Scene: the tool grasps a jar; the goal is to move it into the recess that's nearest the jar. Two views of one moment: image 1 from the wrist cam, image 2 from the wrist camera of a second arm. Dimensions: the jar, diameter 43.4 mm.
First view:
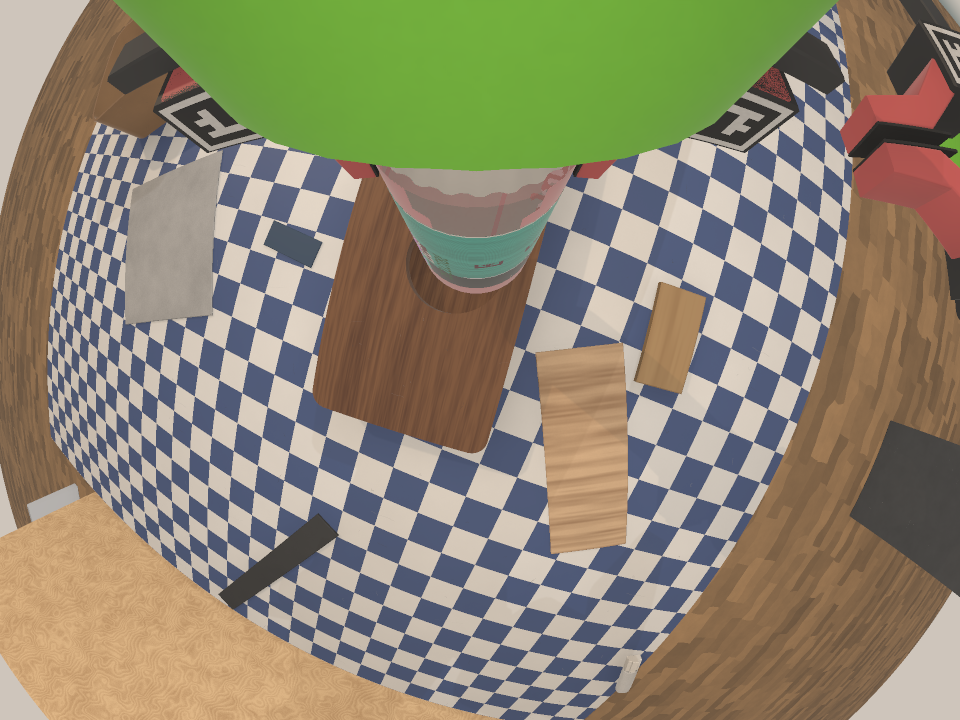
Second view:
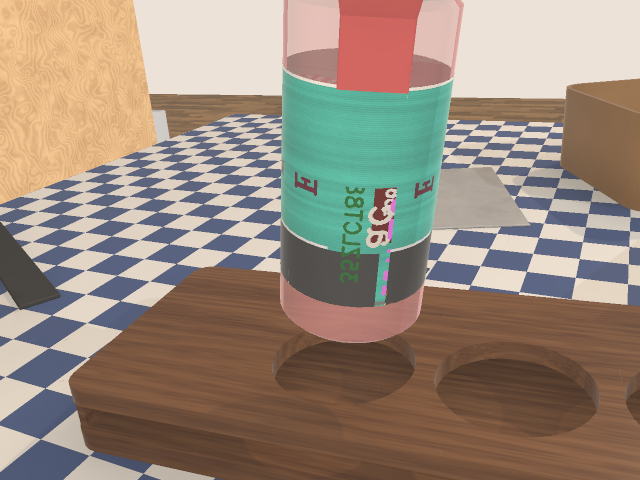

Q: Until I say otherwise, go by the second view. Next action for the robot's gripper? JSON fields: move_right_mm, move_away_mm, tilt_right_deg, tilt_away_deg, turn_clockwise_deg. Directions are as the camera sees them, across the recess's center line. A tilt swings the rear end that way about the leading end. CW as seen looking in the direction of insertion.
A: {"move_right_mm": -3.2, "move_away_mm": 13.2, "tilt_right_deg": -6, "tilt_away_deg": 6, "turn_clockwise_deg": 0}
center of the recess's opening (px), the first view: x=455, y=262
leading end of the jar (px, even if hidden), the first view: x=476, y=242
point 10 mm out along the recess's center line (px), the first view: x=452, y=259
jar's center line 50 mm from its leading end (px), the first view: x=476, y=190
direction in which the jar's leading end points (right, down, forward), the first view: [0.00, 0.00, 1.00]
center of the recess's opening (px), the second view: x=343, y=360
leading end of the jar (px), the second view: x=349, y=303
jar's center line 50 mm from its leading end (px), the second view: x=361, y=151
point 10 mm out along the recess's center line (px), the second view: x=342, y=335
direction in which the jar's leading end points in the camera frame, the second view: [-0.04, 0.88, 0.48]
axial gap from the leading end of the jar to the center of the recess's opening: 29 mm
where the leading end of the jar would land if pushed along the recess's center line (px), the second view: x=354, y=382
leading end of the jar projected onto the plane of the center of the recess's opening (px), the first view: x=481, y=253
